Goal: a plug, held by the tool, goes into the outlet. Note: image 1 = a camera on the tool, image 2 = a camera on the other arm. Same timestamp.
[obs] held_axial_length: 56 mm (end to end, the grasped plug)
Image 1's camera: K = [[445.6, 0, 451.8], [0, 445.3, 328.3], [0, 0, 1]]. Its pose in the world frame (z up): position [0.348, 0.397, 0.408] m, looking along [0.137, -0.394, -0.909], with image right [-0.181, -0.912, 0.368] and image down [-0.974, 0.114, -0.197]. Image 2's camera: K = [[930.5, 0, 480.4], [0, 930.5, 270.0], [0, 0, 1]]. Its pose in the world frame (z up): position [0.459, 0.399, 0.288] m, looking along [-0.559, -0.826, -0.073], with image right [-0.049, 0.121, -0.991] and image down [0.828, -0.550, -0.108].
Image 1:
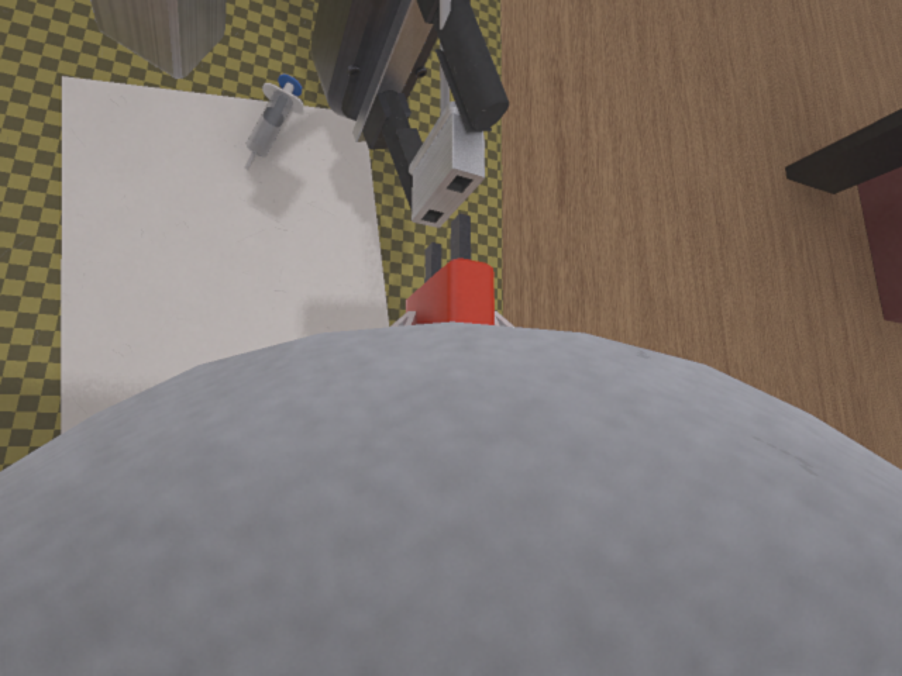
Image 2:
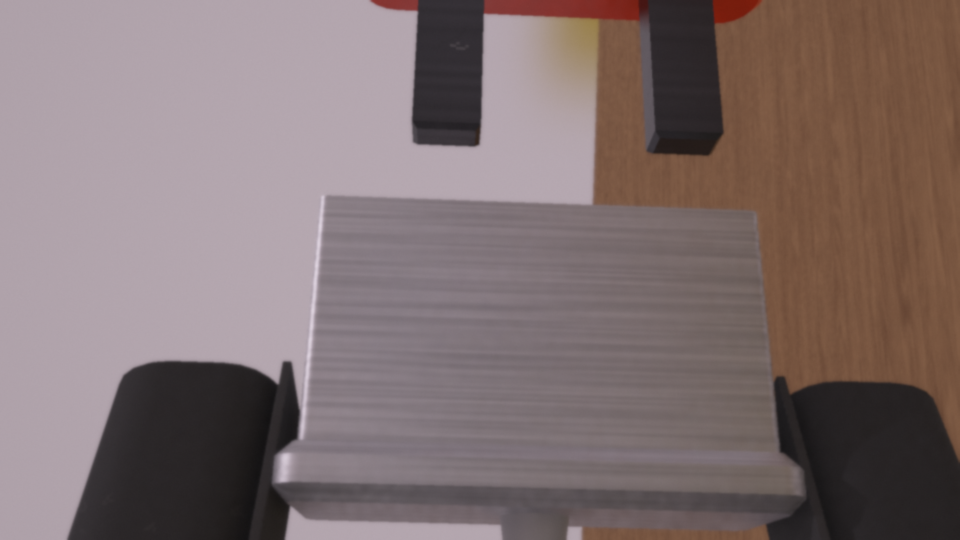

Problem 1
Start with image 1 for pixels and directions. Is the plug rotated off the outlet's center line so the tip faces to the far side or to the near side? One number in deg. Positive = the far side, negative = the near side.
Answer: 0
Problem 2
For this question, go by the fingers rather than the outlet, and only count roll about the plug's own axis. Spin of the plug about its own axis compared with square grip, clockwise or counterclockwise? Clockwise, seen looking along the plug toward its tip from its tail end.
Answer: clockwise
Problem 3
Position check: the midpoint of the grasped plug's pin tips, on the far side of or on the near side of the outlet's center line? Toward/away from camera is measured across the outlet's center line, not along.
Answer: far side
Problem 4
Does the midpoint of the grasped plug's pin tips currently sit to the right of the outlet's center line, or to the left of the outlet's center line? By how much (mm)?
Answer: 0 mm
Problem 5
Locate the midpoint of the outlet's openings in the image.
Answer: (445, 201)
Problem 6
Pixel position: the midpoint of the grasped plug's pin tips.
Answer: (446, 232)
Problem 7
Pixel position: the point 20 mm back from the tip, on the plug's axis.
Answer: (445, 287)
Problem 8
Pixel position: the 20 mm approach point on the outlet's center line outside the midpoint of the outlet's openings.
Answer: (445, 255)
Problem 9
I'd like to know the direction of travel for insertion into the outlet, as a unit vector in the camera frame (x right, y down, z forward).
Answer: [0.00, -0.96, 0.27]
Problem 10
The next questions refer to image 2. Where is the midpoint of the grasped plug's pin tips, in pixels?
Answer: (565, 142)
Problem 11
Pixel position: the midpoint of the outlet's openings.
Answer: (534, 231)
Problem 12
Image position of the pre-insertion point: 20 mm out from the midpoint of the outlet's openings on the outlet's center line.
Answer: (533, 36)
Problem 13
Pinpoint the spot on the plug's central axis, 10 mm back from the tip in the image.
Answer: (564, 50)
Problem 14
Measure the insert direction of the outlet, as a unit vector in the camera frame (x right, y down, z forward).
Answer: [-0.02, 0.93, -0.36]
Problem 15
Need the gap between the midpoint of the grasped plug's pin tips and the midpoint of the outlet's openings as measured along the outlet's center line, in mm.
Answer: 10 mm
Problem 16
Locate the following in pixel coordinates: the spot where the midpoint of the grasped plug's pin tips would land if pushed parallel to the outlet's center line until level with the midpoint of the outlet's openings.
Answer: (567, 240)
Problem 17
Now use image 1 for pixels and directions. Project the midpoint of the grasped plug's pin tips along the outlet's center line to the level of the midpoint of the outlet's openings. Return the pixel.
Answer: (446, 207)
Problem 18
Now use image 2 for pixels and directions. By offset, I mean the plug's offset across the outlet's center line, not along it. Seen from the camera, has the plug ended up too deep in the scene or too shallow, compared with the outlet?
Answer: Too deep
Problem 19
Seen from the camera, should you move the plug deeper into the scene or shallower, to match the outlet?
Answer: Shallower
